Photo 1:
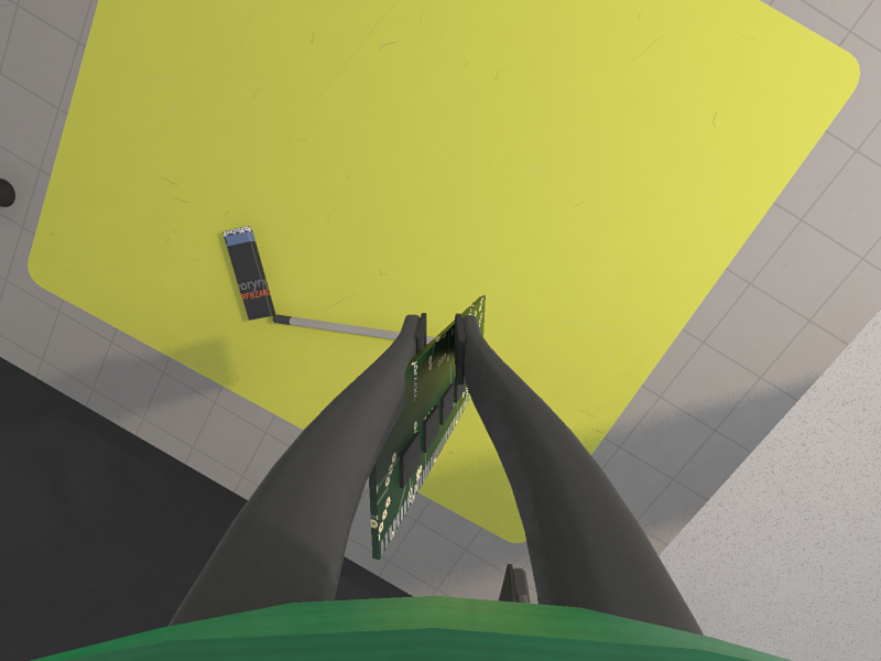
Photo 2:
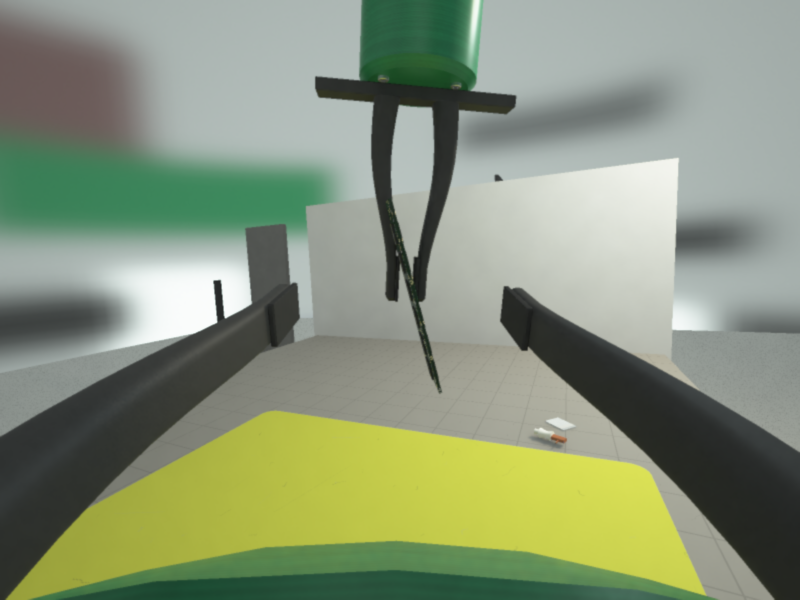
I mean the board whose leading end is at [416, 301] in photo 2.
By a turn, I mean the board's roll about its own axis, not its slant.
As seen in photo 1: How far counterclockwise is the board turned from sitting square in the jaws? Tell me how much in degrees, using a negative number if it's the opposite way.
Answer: -18

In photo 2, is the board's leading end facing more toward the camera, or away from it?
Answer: toward
